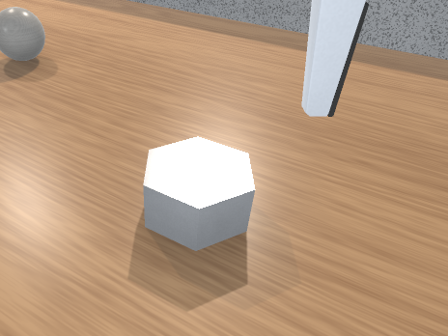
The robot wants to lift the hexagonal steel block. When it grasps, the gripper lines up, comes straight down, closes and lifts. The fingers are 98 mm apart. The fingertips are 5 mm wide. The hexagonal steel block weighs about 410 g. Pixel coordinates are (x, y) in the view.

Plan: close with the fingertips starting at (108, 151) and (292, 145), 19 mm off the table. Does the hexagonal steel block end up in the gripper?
No.
